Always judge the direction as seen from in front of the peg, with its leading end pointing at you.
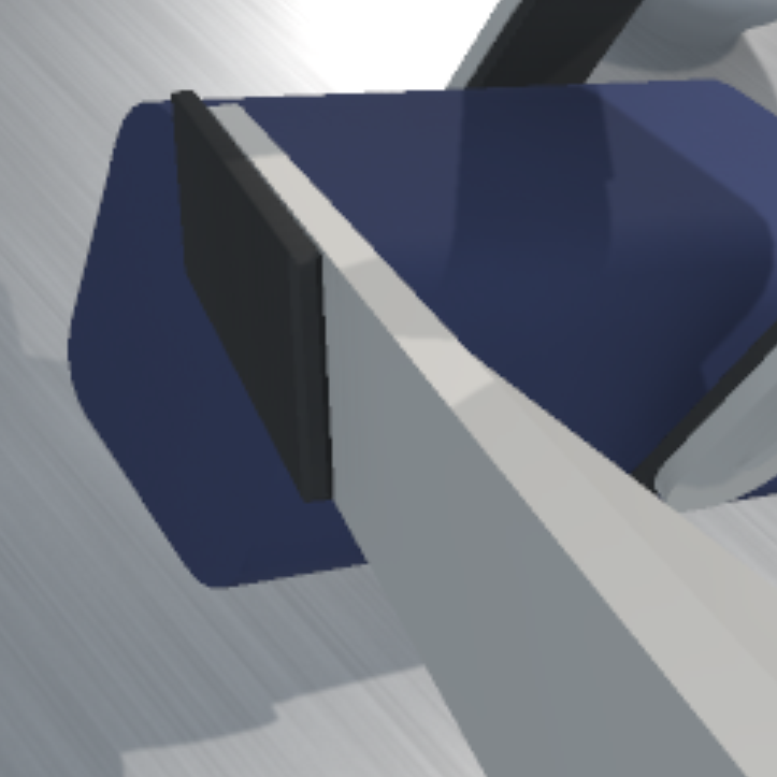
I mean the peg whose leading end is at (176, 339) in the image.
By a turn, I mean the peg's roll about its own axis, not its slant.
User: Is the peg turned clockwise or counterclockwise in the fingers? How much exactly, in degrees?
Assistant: Counterclockwise, 15 degrees
